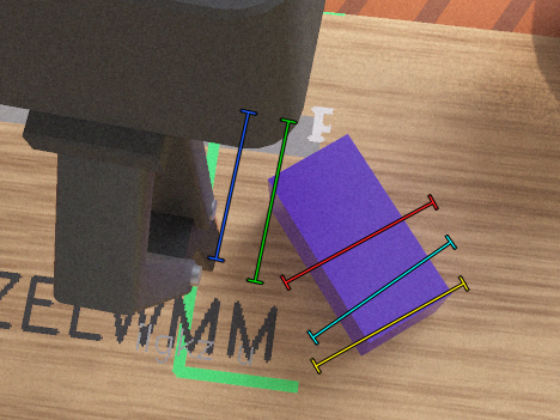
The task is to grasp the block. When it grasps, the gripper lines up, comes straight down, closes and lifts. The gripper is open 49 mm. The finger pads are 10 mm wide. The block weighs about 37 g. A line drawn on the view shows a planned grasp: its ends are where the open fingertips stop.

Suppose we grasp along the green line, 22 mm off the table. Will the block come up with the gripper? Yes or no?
No
